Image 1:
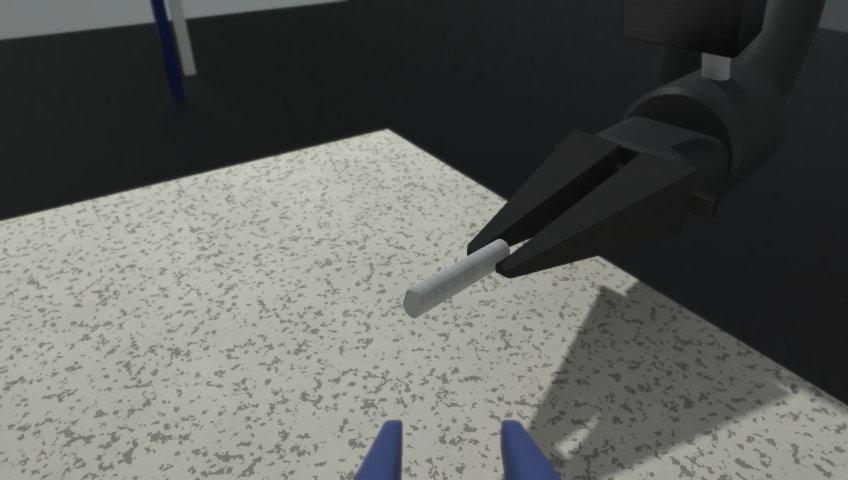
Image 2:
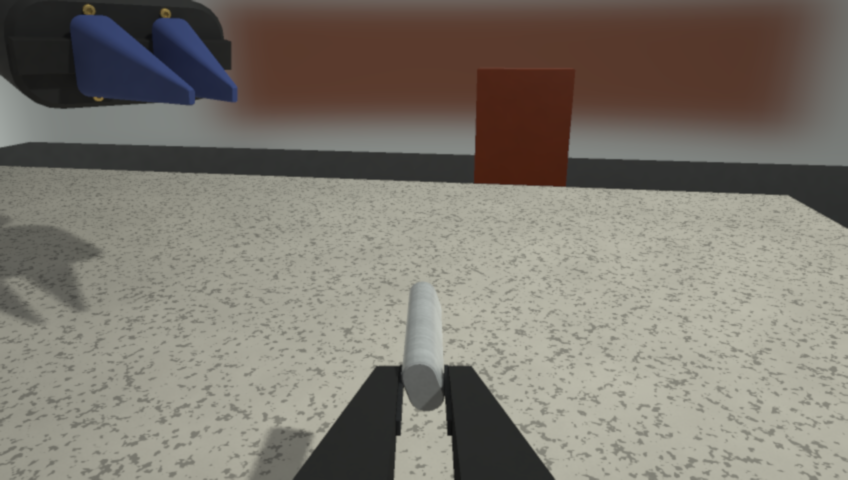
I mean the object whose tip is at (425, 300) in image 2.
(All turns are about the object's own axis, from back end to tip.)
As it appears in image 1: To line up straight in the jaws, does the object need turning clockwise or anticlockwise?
Anticlockwise

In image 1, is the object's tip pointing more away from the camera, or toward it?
Toward

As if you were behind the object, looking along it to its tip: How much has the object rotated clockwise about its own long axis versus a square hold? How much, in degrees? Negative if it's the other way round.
-18

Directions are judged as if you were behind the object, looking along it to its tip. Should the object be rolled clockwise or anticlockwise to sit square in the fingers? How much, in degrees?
18° clockwise
